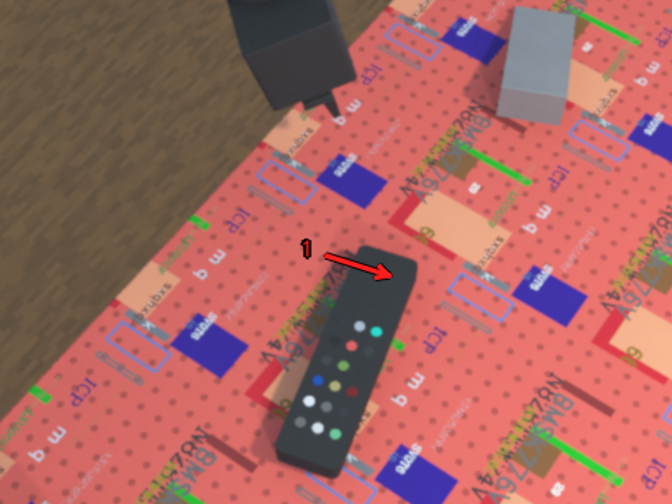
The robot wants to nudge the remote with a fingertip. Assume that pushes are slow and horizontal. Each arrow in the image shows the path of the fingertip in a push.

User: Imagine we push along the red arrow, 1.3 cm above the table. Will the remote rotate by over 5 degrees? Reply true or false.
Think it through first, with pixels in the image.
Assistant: The push goes from (326, 255) to (388, 275).
In the image, it goes mostly right.
The center of mass is at (349, 357).
The push's line passes above the center of mass.
Pushing right, above the center of mass, turns it clockwise.
Answer: true
